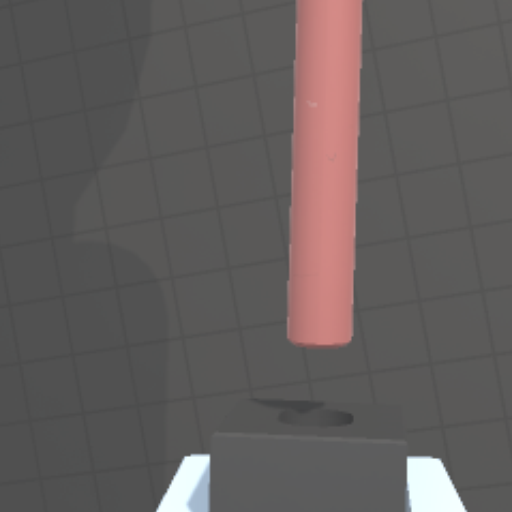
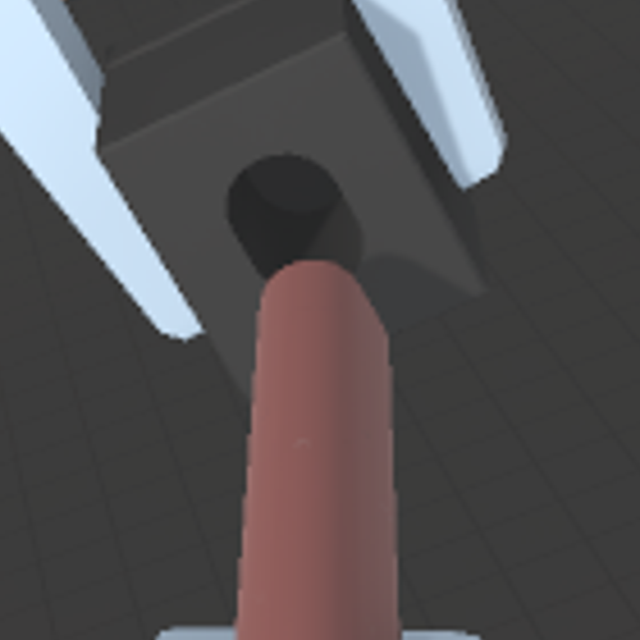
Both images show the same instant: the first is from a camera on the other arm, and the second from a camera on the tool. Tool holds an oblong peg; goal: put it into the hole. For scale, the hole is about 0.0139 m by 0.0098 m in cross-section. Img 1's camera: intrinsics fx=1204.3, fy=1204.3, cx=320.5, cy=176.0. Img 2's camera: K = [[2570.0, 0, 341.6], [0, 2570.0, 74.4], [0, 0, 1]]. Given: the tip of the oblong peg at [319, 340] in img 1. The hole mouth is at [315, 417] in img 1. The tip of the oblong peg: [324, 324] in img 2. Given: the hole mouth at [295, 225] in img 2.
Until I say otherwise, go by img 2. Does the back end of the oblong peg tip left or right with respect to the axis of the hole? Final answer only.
left

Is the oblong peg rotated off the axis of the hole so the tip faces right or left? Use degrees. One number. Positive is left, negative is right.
-2

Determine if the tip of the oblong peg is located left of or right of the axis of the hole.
right

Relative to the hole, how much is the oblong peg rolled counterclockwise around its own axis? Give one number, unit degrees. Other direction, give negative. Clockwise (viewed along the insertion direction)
1

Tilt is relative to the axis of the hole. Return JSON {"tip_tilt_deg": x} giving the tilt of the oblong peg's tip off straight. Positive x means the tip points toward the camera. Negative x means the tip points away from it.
{"tip_tilt_deg": -4}

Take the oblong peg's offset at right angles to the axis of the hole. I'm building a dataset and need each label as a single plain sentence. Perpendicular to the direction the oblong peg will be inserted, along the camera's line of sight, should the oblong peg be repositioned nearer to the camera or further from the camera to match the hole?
It should be repositioned nearer to the camera.

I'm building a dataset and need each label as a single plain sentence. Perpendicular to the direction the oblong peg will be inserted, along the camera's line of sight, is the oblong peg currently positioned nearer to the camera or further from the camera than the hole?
It is positioned further from the camera.
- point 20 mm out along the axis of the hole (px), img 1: [320, 264]
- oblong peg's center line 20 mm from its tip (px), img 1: [324, 192]
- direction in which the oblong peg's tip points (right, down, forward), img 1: [-0.03, 1.00, 0.05]
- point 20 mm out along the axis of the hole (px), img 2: [300, 344]
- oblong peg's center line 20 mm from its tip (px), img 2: [322, 441]
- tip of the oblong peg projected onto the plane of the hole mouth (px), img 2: [321, 269]
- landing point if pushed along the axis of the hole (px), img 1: [317, 411]
